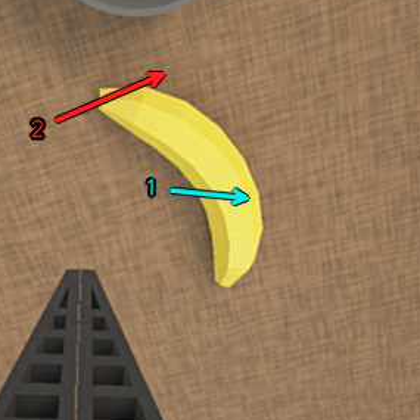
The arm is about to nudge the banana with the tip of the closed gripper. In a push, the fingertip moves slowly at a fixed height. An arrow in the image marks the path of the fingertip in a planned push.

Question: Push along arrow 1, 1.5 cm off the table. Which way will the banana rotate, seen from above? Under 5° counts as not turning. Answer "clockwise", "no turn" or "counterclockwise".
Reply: counterclockwise
